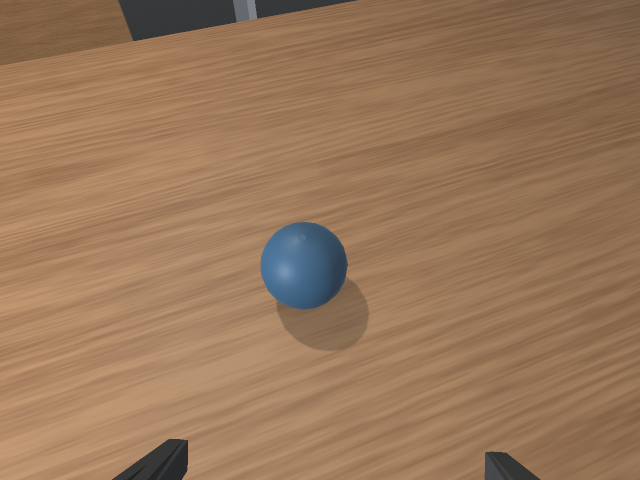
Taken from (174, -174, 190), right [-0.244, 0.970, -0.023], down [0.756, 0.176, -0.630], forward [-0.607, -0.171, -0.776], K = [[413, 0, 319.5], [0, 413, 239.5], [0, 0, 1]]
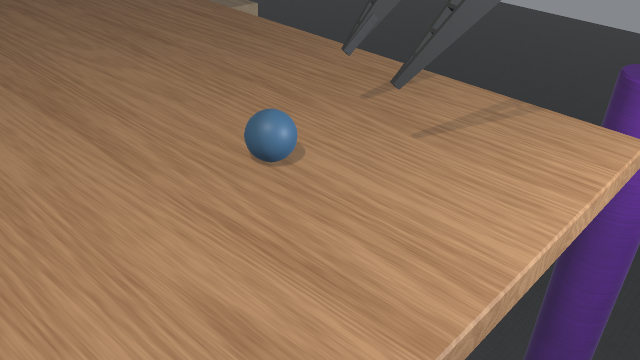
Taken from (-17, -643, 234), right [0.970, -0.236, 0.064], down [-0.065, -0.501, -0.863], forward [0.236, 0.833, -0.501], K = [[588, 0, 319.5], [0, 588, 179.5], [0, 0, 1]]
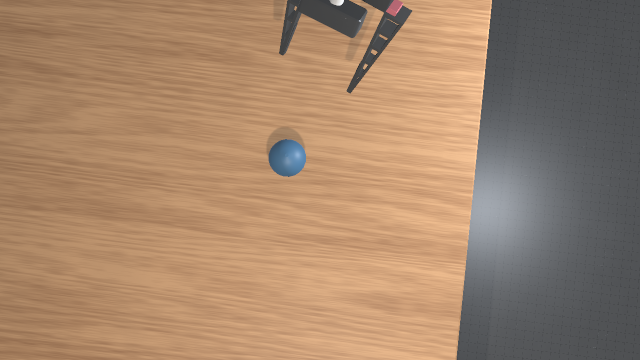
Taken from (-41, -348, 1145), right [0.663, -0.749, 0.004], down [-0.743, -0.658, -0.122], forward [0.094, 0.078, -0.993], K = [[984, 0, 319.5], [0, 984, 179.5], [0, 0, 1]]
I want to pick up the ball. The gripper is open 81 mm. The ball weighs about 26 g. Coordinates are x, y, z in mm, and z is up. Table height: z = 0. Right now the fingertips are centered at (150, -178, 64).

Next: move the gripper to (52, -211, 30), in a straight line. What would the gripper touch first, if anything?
Nothing

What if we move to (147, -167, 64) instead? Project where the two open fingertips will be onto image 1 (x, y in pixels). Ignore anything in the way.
(230, 451) and (527, 463)

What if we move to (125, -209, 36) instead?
(163, 379) and (377, 386)

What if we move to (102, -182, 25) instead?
(254, 352) and (447, 358)
